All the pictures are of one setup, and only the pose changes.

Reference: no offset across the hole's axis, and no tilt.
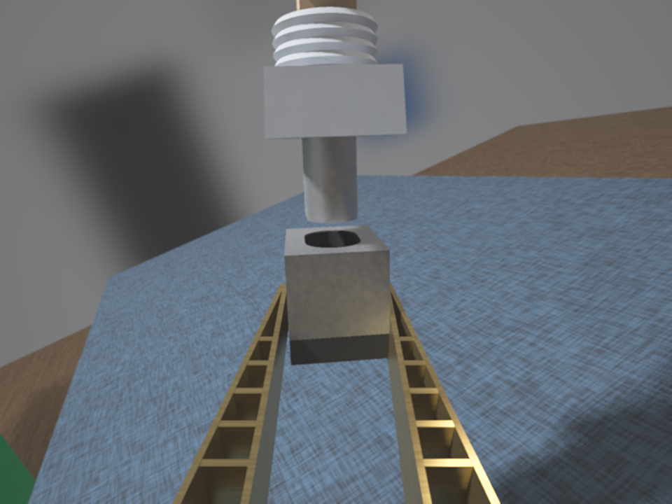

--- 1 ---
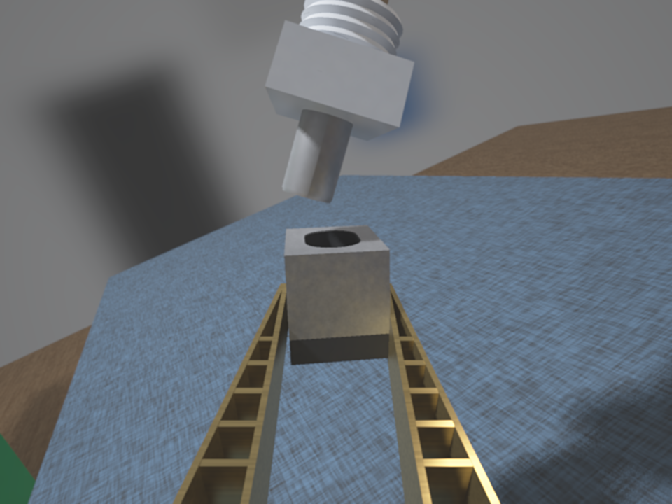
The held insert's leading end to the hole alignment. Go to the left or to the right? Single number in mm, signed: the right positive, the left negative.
8.1

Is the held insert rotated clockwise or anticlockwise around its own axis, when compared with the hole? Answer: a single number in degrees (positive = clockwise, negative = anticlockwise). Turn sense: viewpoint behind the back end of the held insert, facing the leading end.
1.2

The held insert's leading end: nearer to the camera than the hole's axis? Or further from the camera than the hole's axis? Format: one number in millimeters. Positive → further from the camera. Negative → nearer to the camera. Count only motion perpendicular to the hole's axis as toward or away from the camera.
2.2

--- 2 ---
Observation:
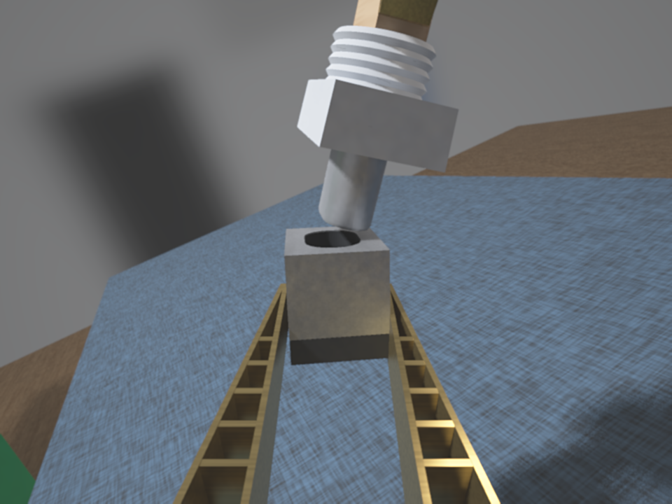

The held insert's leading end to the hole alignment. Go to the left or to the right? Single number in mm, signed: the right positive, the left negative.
-4.2

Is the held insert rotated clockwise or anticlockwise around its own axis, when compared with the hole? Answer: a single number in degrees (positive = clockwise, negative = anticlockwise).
-5.8

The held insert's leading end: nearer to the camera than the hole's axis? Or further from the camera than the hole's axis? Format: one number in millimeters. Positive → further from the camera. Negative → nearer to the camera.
7.1
